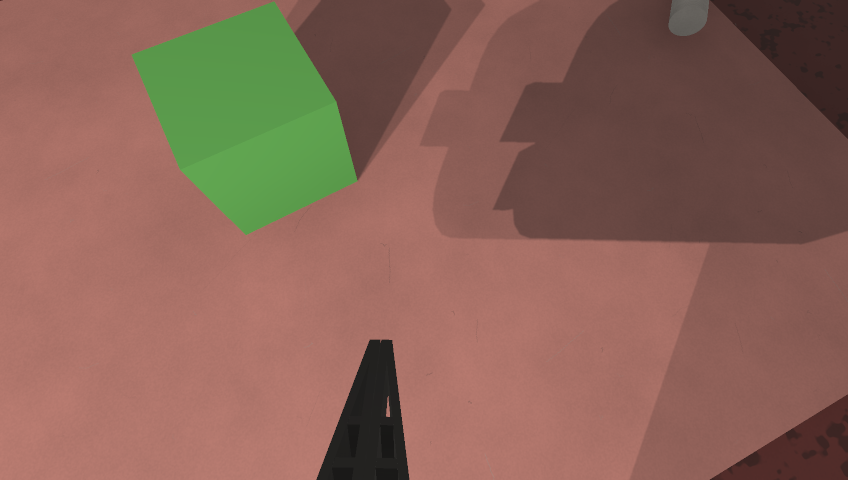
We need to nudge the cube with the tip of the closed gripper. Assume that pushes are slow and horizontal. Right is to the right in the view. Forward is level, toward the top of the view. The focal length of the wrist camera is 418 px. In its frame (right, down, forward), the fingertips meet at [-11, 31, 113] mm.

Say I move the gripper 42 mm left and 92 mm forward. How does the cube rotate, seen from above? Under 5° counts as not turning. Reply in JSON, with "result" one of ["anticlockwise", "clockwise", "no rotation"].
{"result": "anticlockwise"}
